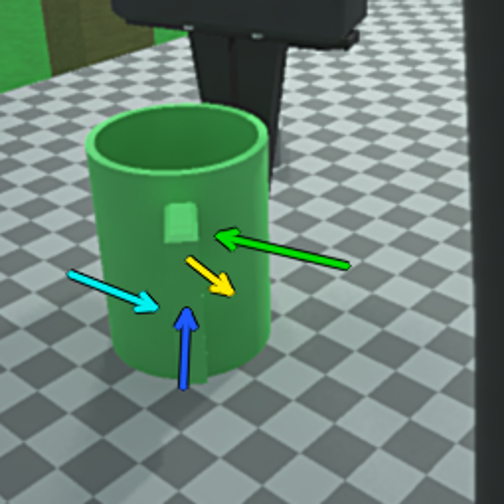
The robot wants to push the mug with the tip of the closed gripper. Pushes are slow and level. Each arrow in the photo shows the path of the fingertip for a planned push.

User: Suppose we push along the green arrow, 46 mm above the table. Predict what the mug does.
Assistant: It slides, and turns counterclockwise by about 30° (seen from above).
